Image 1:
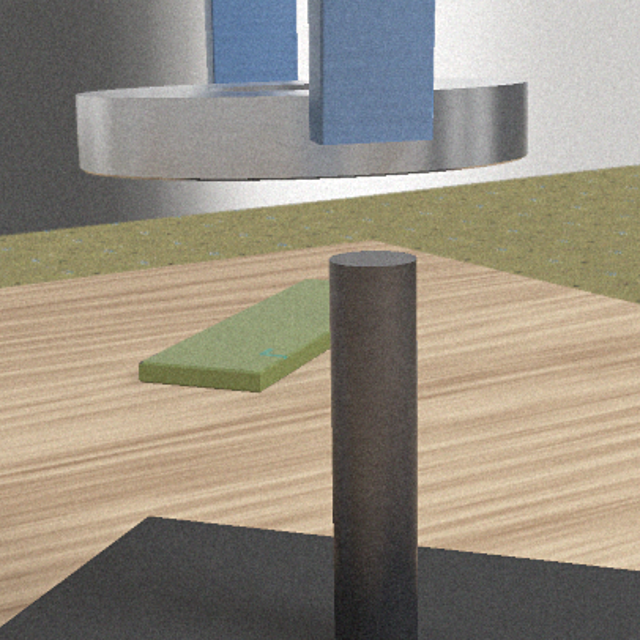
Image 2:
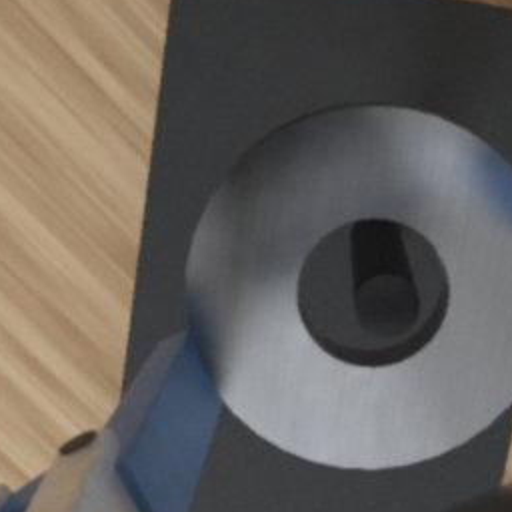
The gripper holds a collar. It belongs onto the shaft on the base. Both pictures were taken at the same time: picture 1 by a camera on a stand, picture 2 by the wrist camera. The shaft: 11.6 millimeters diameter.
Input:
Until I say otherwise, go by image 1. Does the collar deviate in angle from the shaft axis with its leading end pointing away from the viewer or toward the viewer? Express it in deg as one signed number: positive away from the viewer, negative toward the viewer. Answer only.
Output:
-3

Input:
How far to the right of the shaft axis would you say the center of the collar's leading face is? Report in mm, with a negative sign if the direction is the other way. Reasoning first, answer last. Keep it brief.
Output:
Leading end at (303, 160), shaft at (372, 258)
Gap along the axis ≈ 13.3 mm
Pushed straight on, it lands at (305, 262)
Its miss has a component of 67.5 px to the left
Scale that way ≈ 7.67 px/mm
Offset = 67.5 / 7.67 = 8.8 mm
Answer: -8.8

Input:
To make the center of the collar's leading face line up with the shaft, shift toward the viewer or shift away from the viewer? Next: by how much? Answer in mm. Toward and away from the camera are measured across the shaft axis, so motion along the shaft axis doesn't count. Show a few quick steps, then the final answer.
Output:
Image 1: leading end at (303, 160), shaft at (372, 258)
Image 2: leading end at (369, 279), shaft at (387, 306)
Let g be the gap along the axis, d the offset away from image 1's camera, and s the offset to the right in image 1
s ≈ -8.8 mm
In image 1 it looks 12.6 mm out along the axis: 0.98 g + 0.18 d = 12.6
In image 2 it looks -2.1 mm across the axis (right is positive): 1.0 d = -2.1
Solving: g = 13.2 mm, d = -2.1 mm
Answer: away, 2.1 mm
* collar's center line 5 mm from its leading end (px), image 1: (302, 120)
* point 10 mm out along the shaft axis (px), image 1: (372, 182)
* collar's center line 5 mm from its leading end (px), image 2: (371, 287)
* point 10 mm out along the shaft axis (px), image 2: (390, 323)
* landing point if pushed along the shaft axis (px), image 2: (366, 260)
